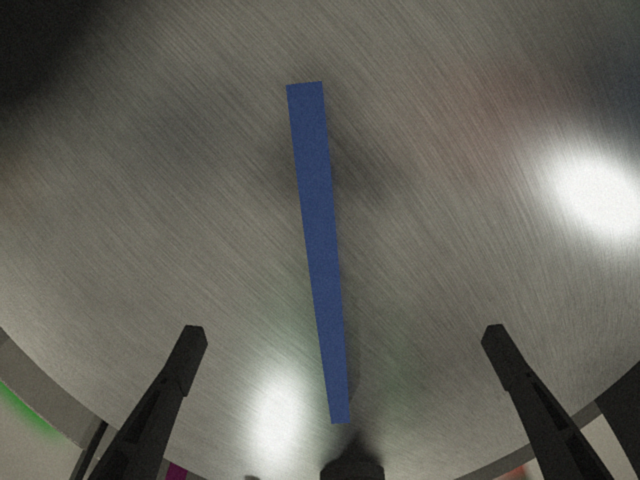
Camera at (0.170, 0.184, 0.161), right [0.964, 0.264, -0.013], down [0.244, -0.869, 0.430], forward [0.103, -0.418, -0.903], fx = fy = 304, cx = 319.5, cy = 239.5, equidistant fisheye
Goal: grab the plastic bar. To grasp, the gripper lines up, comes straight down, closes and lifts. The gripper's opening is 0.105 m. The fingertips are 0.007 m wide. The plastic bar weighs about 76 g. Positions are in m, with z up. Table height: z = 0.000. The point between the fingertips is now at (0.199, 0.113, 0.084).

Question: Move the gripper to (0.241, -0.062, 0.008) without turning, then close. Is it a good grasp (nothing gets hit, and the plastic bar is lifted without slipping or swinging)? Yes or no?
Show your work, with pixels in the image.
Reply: Open fingertips: (269, 415) and (382, 416)
Their height above the table: 0.008 m
Way in: clear.
Between the pads: nothing. They close 0.005 m to the side of it.
Answer: No

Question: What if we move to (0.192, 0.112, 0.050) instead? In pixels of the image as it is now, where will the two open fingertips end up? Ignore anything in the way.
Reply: (215, 281) and (442, 283)

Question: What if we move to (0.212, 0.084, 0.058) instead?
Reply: (244, 345) and (452, 343)

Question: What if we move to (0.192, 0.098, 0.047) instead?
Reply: (214, 301) and (428, 303)

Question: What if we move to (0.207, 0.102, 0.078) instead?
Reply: (227, 348) and (477, 345)

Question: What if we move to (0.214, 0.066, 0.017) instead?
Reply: (257, 319) and (422, 319)

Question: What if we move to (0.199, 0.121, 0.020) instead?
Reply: (246, 241) and (441, 243)
